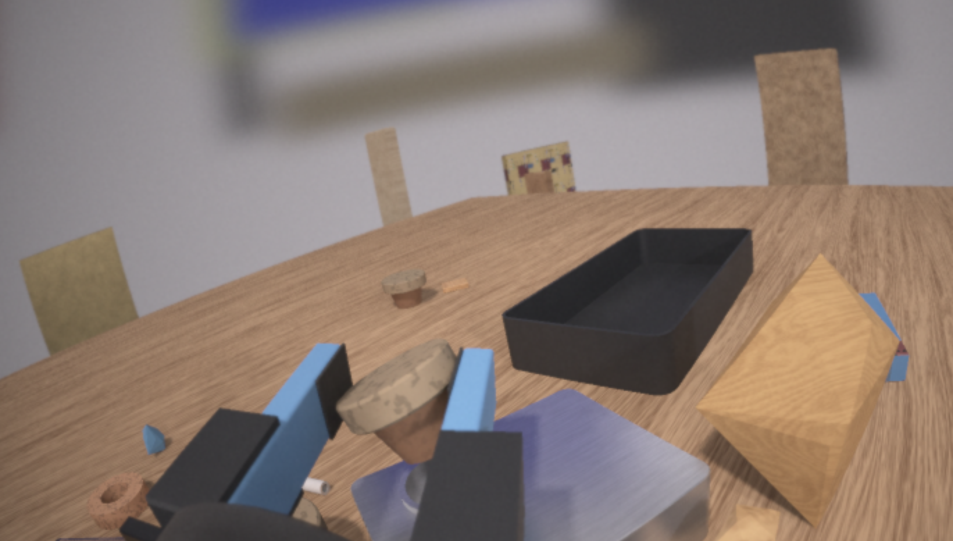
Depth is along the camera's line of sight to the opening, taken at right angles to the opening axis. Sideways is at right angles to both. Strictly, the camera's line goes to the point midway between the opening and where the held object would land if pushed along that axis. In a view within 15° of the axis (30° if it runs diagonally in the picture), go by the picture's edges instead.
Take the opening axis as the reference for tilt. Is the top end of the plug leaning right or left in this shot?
Left.
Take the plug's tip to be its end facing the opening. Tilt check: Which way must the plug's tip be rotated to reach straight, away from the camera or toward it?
The tip must be rotated 13° away from the camera.
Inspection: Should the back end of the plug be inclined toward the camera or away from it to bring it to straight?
The back end should be inclined 13° toward the camera.
